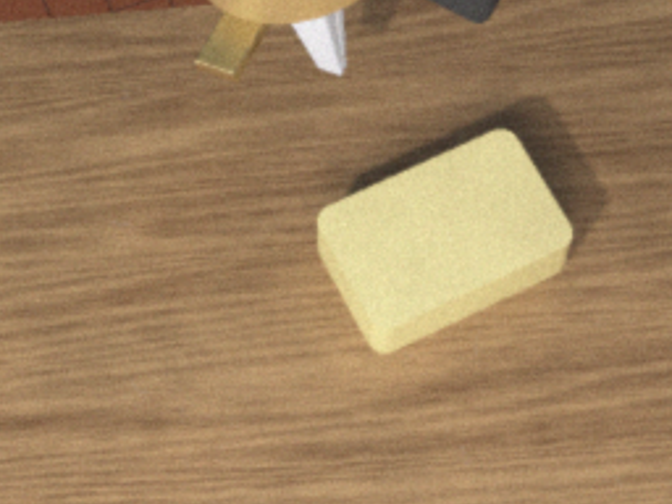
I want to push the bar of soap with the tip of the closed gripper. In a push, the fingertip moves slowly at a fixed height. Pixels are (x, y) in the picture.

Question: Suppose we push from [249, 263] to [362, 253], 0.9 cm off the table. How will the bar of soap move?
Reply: It slides along with almost no turn.
